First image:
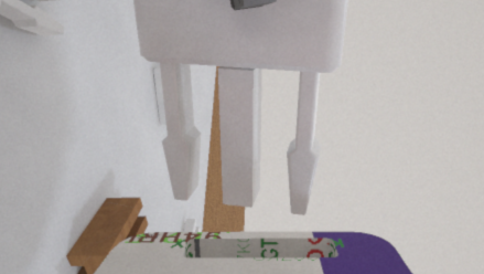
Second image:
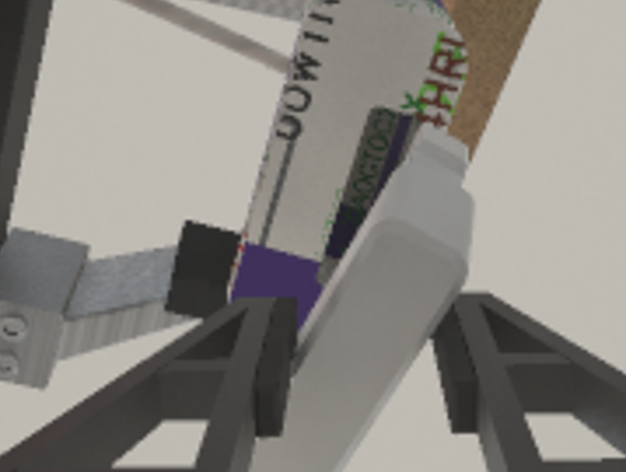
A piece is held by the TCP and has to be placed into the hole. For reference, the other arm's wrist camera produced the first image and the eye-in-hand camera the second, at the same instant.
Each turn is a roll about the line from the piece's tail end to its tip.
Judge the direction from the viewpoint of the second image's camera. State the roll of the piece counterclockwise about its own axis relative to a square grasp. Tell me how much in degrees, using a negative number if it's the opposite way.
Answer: -30
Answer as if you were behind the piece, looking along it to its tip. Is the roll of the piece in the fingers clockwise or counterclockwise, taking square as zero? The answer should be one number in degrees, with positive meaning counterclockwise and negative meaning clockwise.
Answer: -30
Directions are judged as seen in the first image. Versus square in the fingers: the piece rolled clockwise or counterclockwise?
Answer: Clockwise
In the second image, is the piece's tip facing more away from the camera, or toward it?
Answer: Away
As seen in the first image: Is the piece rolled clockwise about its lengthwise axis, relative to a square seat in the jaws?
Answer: Yes
